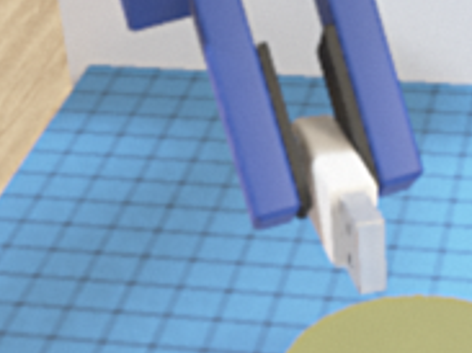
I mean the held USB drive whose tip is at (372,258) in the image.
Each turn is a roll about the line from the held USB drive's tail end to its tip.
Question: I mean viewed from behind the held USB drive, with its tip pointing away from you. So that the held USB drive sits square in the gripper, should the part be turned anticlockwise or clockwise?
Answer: clockwise
